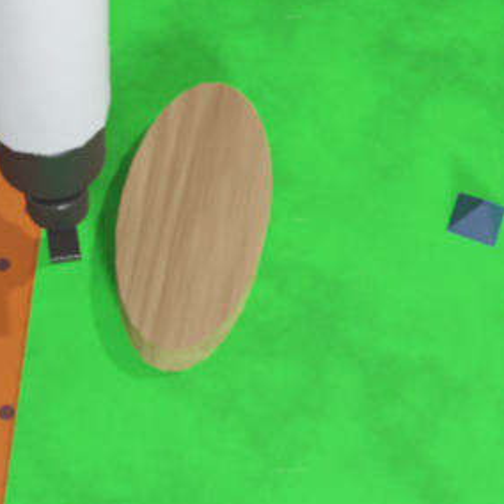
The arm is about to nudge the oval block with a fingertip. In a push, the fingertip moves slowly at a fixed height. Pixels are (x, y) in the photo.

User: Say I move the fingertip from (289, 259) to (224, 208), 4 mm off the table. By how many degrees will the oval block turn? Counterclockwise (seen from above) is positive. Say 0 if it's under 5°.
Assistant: 24
